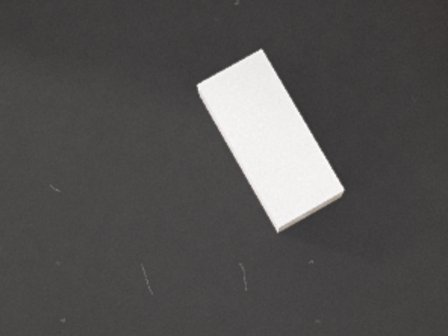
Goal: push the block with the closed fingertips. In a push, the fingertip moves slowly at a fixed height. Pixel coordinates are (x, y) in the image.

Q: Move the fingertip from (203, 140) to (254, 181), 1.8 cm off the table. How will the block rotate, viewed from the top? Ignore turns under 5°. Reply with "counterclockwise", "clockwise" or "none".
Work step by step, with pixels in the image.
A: In the image, it goes mostly right.
The center of mass is at (269, 141).
The push's line passes below the center of mass.
Pushing right, below the center of mass, turns it counterclockwise.
Answer: counterclockwise
